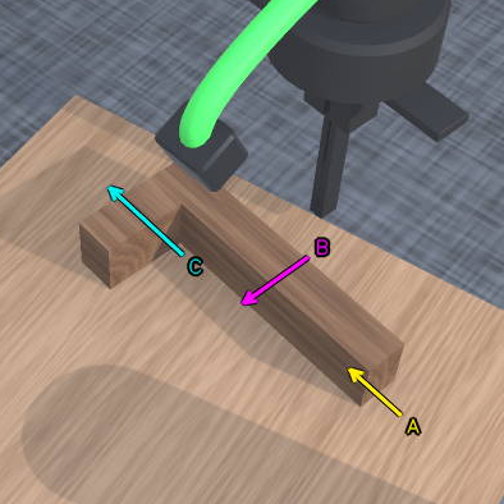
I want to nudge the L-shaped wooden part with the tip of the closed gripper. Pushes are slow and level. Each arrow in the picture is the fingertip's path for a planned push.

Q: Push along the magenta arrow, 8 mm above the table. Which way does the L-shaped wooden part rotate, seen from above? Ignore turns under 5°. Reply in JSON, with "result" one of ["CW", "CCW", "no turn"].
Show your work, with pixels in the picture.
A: The push goes from [307, 257] to [244, 302].
In the picture, it goes mostly left.
The center of mass is at [236, 265]. Projected to the push's height, it's at [235, 275].
The push's line passes below the center of mass.
Pushing left, below the center of mass, turns it clockwise.
Answer: {"result": "CW"}
